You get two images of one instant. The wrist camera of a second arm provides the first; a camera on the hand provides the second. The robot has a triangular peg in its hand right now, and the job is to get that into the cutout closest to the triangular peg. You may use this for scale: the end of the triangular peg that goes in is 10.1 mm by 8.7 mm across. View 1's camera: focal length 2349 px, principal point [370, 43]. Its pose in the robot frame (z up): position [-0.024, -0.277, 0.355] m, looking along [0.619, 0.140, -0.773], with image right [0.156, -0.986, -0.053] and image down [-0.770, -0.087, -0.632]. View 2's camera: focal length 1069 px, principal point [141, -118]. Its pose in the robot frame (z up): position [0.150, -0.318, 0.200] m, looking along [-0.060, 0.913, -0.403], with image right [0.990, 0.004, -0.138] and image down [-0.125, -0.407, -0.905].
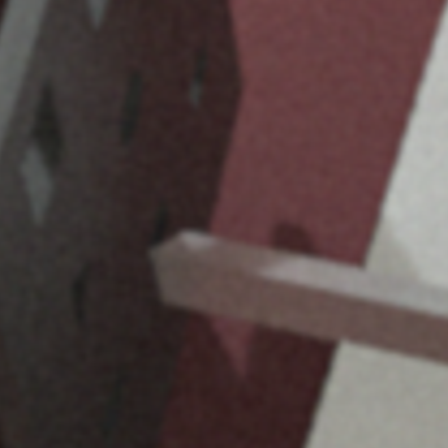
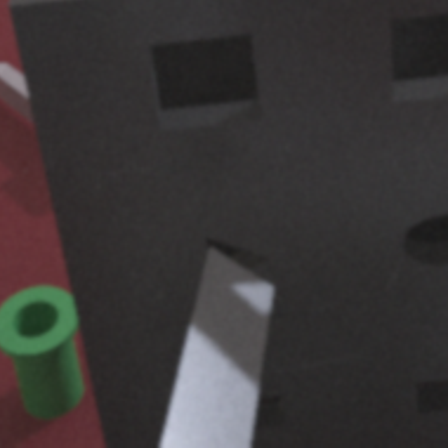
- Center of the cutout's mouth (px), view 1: [80, 290]
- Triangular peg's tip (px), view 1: [162, 260]
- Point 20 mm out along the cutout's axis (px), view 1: [220, 305]
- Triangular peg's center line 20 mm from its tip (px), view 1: [297, 290]
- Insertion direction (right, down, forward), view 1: [-0.99, -0.09, 0.14]
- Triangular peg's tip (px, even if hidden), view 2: [230, 278]
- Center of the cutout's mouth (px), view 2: [229, 262]
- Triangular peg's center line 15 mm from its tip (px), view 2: [214, 358]
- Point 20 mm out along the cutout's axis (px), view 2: [240, 371]
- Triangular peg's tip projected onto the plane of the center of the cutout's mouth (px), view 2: [224, 212]
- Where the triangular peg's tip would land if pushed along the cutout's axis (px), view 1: [70, 251]
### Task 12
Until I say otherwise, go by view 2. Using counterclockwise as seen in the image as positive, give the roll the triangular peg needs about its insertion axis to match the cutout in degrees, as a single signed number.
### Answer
8
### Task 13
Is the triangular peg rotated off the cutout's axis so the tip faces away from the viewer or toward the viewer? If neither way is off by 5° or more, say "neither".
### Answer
Away
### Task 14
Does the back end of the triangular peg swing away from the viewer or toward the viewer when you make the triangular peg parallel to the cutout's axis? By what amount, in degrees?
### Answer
6° away
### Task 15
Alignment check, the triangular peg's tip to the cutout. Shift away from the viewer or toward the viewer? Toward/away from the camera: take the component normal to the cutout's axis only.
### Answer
Away
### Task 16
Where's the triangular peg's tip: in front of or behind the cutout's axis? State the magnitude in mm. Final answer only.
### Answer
9.6 mm in front
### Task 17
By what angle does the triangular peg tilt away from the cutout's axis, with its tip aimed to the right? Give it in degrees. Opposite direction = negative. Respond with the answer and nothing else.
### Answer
11
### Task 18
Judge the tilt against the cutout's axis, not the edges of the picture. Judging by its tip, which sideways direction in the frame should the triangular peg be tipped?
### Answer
Left
